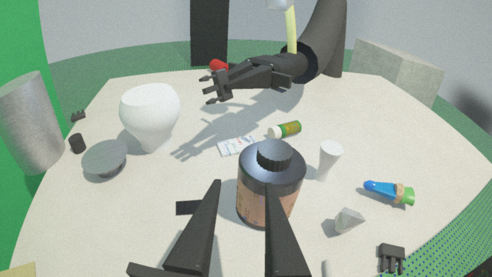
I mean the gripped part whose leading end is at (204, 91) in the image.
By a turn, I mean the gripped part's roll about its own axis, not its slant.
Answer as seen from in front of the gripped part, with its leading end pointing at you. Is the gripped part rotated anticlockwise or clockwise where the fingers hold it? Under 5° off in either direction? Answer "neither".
Anticlockwise

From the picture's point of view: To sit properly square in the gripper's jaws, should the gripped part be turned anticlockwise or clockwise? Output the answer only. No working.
Clockwise

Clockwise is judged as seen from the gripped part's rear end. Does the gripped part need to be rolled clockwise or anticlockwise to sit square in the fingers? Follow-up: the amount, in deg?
21° anticlockwise

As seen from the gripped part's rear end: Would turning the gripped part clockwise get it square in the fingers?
No

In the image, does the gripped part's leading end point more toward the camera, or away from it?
Toward
